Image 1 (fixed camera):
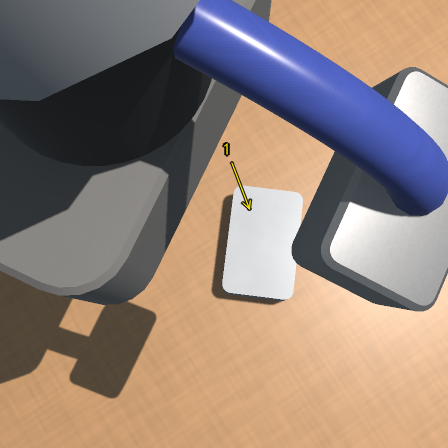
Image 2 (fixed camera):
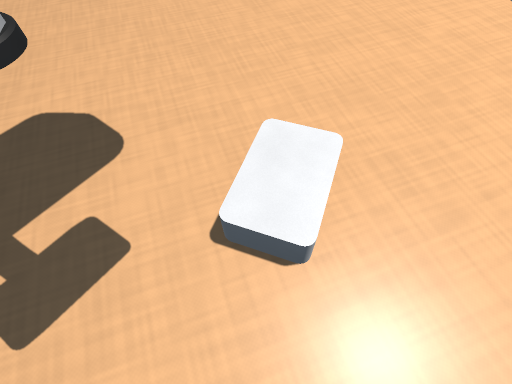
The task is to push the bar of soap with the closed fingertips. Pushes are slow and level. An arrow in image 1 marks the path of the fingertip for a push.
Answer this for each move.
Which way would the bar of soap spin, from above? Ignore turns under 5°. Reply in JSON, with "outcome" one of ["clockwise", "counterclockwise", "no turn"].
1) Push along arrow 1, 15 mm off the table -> {"outcome": "no turn"}
